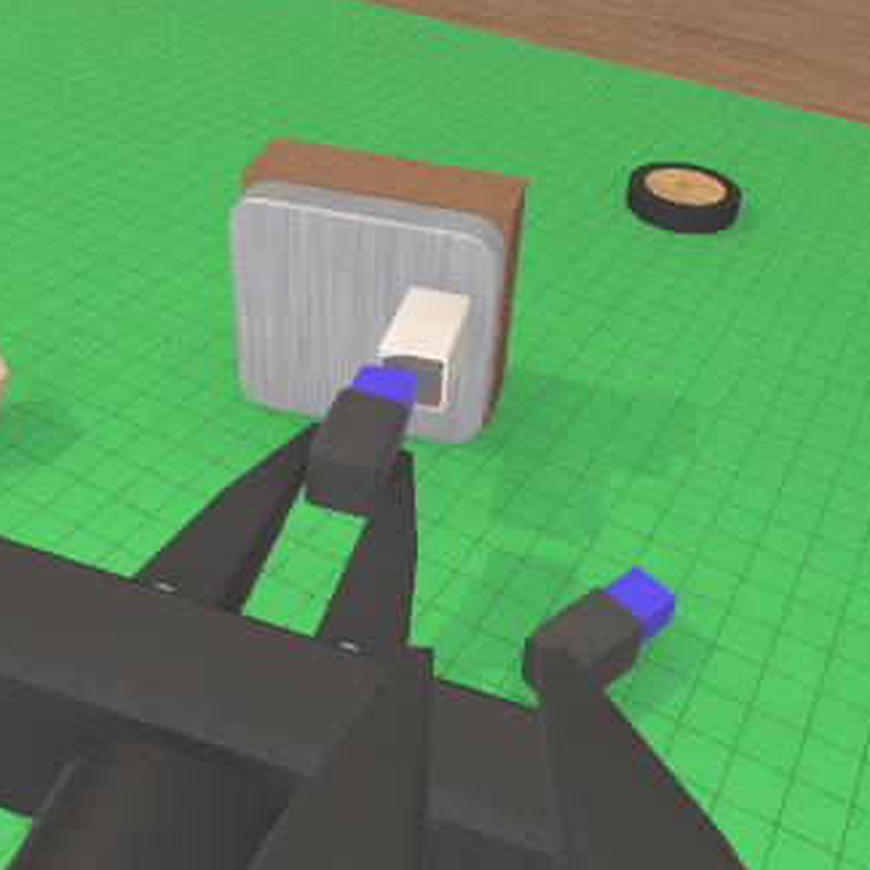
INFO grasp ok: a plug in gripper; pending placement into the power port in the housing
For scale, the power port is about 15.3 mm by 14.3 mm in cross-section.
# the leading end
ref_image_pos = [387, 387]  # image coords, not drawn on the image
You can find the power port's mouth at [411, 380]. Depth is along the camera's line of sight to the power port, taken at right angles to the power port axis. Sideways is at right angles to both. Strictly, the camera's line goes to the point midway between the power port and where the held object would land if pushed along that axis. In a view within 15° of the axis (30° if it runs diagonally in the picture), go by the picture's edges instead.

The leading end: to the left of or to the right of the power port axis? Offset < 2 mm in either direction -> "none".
left
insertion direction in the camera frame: [0.22, -0.54, 0.81]
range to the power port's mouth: 27.7 cm
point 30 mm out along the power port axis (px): [379, 451]
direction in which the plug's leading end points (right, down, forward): [0.22, -0.54, 0.81]
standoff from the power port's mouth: 9.7 mm
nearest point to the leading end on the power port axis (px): [401, 401]
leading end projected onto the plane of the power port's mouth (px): [397, 366]
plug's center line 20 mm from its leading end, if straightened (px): [364, 435]
